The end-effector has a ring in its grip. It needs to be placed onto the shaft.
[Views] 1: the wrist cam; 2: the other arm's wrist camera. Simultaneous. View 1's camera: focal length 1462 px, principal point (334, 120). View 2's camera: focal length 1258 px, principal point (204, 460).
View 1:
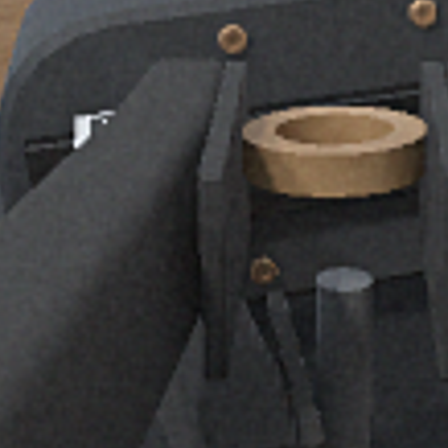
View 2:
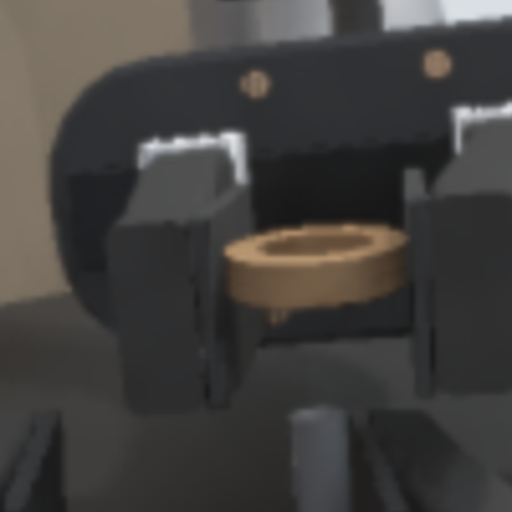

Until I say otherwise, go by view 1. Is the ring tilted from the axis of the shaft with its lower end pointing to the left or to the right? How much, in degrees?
Right, 1.2 degrees

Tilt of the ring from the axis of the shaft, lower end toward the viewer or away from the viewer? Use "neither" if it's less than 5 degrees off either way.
neither

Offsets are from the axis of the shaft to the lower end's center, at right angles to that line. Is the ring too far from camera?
No

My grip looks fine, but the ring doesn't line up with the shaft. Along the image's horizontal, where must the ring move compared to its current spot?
To the right of it.

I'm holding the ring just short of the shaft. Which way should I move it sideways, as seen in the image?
Right.
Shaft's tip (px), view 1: (344, 279)
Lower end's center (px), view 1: (334, 171)
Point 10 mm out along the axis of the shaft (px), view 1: (344, 197)
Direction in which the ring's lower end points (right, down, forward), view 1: [0.02, 0.97, 0.25]
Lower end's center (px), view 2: (317, 287)
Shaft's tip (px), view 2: (317, 415)
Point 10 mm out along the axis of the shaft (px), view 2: (309, 328)
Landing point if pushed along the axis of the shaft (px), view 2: (327, 408)
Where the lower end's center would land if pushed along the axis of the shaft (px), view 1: (334, 288)

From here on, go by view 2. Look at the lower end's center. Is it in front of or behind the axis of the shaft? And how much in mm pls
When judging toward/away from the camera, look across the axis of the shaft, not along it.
Behind, 2.5 mm

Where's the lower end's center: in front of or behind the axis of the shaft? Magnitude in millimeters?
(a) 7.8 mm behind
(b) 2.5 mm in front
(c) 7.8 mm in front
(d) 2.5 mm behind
d
